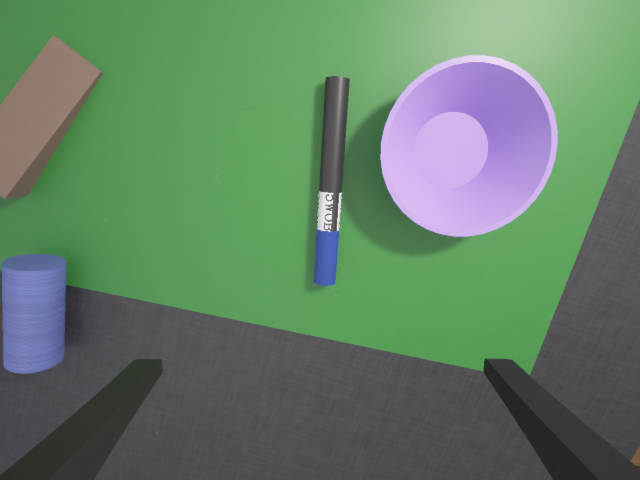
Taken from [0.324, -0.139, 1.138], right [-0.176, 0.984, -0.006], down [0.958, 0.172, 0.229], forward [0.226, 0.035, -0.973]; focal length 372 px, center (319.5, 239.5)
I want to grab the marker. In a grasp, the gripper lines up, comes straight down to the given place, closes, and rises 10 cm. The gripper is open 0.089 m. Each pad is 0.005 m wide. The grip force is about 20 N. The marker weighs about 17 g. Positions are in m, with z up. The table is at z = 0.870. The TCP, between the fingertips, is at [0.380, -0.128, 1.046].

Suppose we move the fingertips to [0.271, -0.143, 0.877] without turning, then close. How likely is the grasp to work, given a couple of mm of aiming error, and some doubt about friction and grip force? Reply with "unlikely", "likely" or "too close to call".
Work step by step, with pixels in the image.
Open fingertips: [262, 69] and [398, 68]
Their height above the table: 0.007 m
Way in: clear.
Between the pads: nothing. They close 0.003 m to the side of it.
Answer: unlikely

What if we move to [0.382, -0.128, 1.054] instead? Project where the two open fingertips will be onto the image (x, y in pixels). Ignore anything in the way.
[151, 388] and [498, 388]

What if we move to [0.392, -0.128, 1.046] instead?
[159, 400] and [472, 400]

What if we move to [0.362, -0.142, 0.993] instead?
[186, 245] and [407, 245]

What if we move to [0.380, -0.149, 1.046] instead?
[89, 353] and [412, 352]
